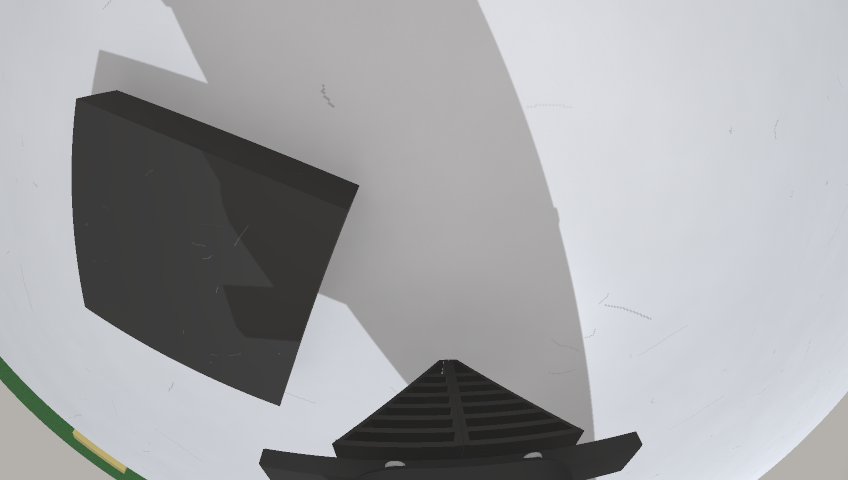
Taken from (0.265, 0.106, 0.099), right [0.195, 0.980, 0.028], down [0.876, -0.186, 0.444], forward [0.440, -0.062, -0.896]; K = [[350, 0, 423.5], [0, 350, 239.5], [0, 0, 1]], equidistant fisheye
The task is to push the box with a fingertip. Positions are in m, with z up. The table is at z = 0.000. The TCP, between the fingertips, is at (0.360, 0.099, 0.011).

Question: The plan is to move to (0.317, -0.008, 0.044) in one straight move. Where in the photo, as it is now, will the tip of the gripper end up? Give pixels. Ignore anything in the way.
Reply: (115, 366)

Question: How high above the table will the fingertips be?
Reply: 0.044 m

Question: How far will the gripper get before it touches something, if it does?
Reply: All the way
